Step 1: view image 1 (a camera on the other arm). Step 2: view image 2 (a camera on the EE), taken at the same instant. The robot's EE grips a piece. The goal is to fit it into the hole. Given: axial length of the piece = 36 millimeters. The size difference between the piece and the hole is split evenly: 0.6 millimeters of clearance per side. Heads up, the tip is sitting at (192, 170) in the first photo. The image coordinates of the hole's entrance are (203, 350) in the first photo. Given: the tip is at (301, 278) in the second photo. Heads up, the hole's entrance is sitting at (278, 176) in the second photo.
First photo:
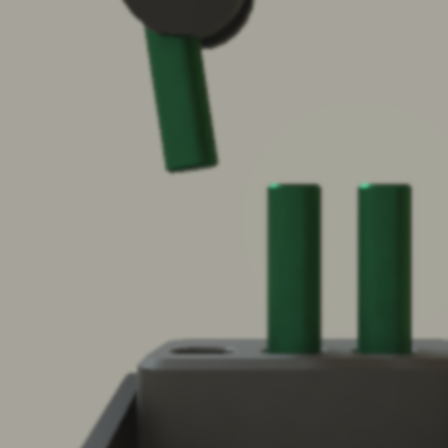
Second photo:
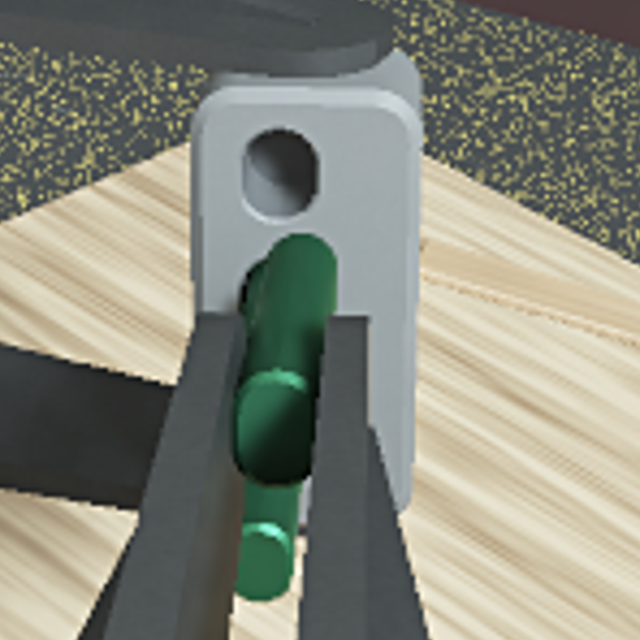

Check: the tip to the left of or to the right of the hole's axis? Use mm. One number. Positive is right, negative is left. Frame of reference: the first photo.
-1.7

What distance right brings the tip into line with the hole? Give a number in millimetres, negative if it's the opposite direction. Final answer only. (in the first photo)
1.7

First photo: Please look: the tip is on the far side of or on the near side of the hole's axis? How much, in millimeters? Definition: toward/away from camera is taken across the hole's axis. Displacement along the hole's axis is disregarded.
4.4 mm to the far side

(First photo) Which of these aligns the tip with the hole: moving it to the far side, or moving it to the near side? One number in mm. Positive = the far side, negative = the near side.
-4.4

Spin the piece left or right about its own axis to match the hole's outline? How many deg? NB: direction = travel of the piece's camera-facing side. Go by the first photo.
0°

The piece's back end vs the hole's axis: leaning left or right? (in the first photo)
Left

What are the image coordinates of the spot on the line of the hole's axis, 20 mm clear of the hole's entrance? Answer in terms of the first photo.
(203, 225)

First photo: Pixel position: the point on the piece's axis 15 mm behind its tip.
(179, 80)

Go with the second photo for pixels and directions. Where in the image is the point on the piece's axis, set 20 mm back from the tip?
(289, 354)

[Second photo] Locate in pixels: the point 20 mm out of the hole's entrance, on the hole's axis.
(264, 259)

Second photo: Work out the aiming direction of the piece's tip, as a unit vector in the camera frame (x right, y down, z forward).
[0.00, -0.13, 0.99]

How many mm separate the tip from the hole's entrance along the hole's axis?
29.1 mm

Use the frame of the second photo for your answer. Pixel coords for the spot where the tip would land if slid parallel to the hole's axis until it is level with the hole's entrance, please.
(317, 155)

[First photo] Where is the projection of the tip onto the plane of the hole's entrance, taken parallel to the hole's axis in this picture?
(193, 346)

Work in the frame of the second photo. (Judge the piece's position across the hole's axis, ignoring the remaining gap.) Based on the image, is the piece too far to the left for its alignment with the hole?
No
